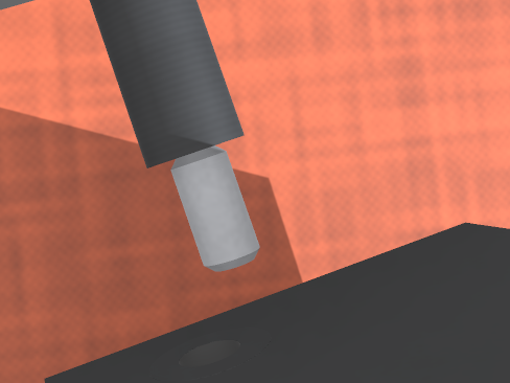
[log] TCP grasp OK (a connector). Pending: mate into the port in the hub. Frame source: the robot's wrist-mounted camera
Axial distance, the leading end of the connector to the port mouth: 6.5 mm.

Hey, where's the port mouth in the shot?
(209, 353)
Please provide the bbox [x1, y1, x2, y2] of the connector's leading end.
[214, 257, 254, 271]
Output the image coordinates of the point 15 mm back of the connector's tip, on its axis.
(181, 111)
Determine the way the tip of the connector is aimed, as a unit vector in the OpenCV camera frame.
[0.32, 0.94, -0.08]
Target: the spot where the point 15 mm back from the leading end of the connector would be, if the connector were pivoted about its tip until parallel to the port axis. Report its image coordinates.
(184, 110)
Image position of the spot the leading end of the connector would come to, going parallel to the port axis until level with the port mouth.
(256, 331)
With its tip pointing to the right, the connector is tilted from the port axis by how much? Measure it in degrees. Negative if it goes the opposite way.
+1
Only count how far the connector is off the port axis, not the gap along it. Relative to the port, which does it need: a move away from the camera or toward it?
toward
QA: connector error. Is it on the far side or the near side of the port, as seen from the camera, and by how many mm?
Far side, 2.0 mm
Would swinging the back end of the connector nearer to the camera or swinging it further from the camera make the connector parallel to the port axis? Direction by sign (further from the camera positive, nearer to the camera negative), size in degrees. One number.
-4
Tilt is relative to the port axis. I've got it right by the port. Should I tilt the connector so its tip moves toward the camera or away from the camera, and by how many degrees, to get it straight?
Tip away from the camera, 4°
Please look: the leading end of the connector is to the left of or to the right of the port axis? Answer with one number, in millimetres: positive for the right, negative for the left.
+4.7
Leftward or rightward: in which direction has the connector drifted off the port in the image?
Rightward
